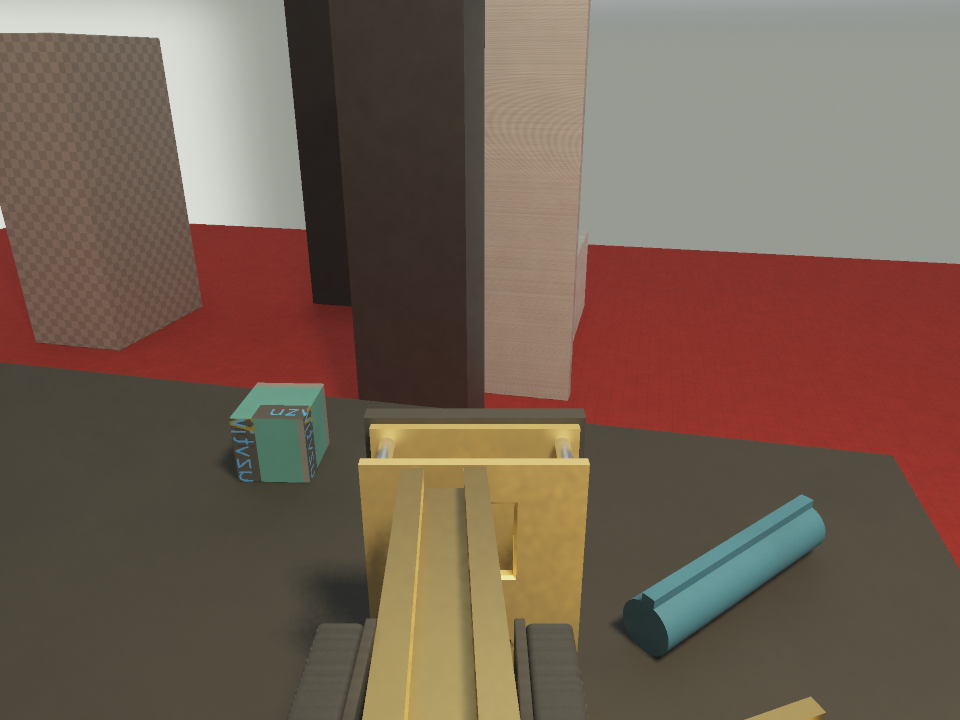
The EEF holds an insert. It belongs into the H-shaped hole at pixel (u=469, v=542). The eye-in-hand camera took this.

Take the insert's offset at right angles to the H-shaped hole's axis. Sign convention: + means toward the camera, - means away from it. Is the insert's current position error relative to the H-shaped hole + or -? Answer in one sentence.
The error is +.
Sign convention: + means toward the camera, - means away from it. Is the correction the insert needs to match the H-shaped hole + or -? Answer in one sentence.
The correction is -.
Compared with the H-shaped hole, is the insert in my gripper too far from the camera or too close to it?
It's too close to the camera.
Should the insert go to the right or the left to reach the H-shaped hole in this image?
The right
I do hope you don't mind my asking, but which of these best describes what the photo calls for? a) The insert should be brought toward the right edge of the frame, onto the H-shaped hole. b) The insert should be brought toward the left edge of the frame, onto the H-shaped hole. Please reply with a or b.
a
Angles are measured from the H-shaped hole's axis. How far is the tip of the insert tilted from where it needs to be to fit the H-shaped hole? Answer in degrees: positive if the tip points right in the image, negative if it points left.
-2.4°
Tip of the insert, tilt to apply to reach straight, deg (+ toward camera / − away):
8.1°
